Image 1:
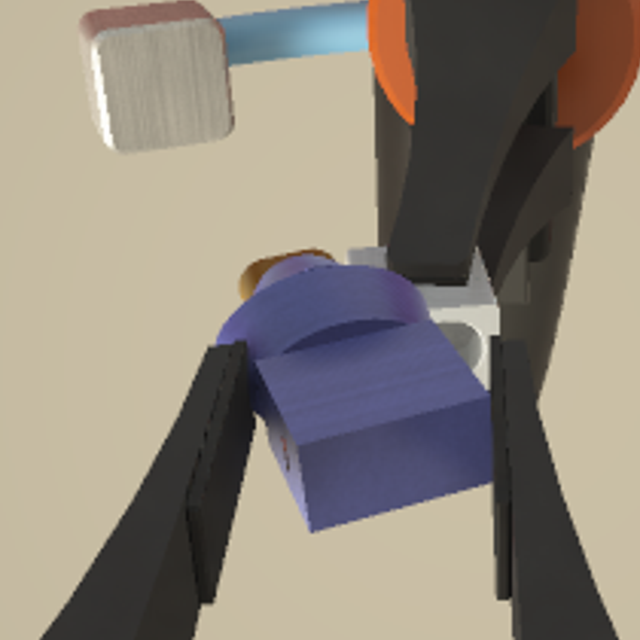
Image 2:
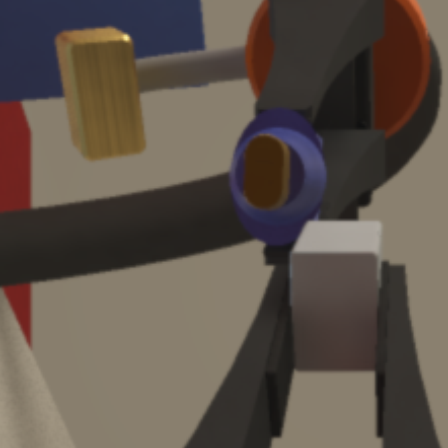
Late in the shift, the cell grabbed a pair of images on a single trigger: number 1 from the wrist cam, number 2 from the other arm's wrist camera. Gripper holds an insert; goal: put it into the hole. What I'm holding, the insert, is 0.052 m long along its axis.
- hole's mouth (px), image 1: (429, 353)
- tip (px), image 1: (287, 277)
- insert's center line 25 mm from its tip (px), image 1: (335, 355)
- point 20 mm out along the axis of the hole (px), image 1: (445, 421)
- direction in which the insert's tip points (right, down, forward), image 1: [-0.37, -0.46, 0.81]
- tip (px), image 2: (263, 171)
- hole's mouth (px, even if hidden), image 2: (344, 275)
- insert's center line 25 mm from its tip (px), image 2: (281, 178)
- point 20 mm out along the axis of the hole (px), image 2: (350, 250)
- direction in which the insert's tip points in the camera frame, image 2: [0.00, 0.04, -1.00]
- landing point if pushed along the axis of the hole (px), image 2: (262, 173)
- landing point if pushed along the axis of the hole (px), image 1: (287, 272)

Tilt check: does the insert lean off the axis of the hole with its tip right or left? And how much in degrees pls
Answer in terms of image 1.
left, 13 degrees

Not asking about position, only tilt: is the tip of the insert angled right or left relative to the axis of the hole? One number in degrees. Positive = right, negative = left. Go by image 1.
-13

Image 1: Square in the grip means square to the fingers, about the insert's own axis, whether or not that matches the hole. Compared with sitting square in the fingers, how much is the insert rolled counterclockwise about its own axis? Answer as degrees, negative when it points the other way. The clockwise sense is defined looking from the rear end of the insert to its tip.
+3

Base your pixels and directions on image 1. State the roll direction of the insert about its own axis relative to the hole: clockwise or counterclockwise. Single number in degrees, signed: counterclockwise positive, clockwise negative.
+3

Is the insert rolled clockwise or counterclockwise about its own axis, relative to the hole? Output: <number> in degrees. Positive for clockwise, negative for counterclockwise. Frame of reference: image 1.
-3

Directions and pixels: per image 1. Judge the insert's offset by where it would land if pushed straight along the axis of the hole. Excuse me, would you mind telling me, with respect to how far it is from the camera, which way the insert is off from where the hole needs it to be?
Too near the camera

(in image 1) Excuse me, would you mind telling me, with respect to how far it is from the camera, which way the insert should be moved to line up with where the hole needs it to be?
Farther from the camera
